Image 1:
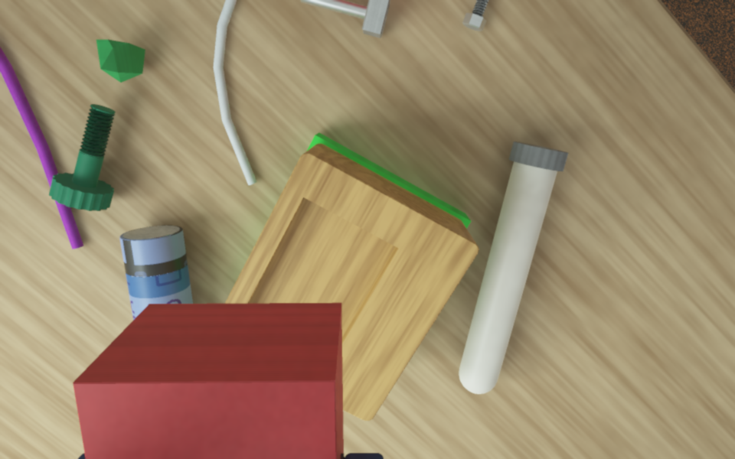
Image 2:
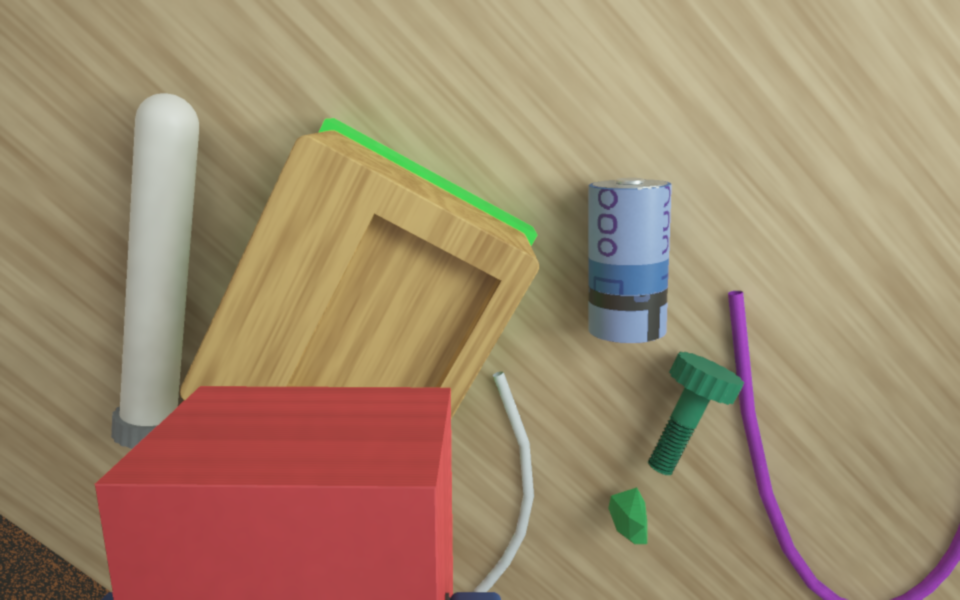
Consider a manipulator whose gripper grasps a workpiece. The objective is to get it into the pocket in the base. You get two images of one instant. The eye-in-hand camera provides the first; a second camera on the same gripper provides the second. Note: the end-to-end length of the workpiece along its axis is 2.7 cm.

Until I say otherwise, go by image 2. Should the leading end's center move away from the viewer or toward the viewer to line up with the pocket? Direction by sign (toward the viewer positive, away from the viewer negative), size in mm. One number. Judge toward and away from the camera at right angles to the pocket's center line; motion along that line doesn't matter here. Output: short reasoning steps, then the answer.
Image 2: leading end at (336, 555), pocket at (389, 338)
Image 1: leading end at (254, 431), pocket at (313, 290)
Let g be the gap along the axis, d the offset away from image 2's camera, and s the offset to the right in image 2
s ≈ 2.1 mm
In image 2 it looks 34.2 mm out along the axis: 0.34 g + 0.94 d - 0.02 s = 34.2
In image 1 it looks 30.5 mm out along the axis: 0.38 g - 0.93 d + 0.02 s = 30.5
Solving: g = 89.8 mm, d = 3.9 mm
Answer: 3.9
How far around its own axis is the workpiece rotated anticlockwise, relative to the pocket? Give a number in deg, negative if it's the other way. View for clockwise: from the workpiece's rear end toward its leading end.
29
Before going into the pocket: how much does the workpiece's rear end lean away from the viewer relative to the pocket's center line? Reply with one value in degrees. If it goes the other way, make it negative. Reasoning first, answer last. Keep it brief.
If it were straight, the workpiece would be seen about 38° from end-on
It's seen about 38° from end-on
Its rear end leans 38 - 38 = 0°
Answer: 0
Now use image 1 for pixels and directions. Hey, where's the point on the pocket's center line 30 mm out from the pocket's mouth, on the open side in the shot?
(302, 324)
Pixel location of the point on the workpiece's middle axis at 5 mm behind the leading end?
(249, 448)
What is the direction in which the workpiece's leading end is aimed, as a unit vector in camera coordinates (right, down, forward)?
[-0.02, -0.26, 0.96]
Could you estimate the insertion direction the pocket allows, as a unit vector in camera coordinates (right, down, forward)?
[0.02, -0.25, 0.97]
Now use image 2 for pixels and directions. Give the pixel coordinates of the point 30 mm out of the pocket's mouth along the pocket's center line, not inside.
(376, 380)
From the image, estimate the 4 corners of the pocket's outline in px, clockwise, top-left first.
(374, 213), (501, 280), (403, 451), (282, 394)
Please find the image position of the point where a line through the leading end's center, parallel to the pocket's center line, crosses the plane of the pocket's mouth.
(393, 352)
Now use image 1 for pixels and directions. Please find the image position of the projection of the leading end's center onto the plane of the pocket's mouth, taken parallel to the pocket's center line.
(311, 279)
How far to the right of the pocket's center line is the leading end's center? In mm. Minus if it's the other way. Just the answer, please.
-2.3
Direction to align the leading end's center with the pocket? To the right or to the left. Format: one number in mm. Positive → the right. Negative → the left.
2.3
